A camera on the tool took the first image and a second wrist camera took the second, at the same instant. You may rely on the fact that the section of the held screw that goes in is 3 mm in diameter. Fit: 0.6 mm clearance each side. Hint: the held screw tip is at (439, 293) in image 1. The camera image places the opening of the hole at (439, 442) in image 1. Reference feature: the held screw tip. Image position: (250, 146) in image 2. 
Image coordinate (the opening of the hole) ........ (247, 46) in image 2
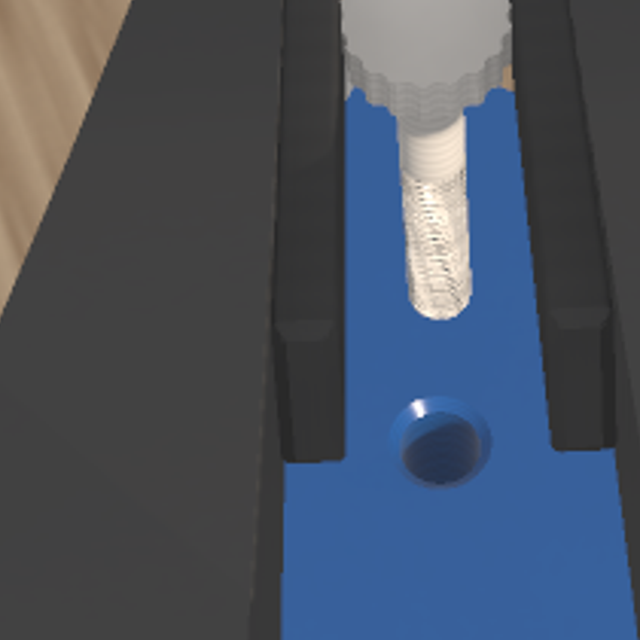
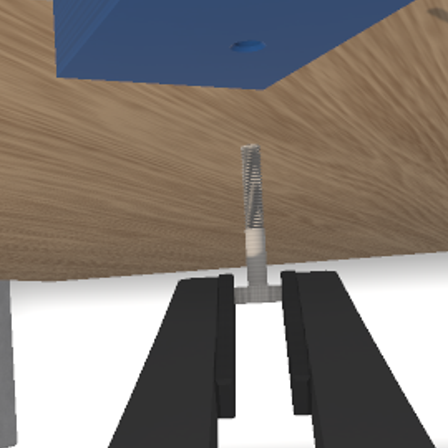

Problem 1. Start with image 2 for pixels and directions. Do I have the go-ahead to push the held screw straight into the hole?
Yes. It's lined up and straight, so guide it straight in.
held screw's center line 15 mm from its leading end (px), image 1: (430, 122)
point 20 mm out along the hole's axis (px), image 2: (255, 181)
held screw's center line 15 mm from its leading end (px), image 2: (255, 247)
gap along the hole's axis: 14.7 mm
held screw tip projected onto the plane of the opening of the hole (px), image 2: (245, 47)
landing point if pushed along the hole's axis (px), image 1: (447, 435)
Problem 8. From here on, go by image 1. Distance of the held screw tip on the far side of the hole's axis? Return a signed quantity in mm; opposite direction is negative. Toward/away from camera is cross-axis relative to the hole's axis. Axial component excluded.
0.4
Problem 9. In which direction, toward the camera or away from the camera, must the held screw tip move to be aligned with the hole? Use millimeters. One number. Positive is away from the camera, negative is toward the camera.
-0.4
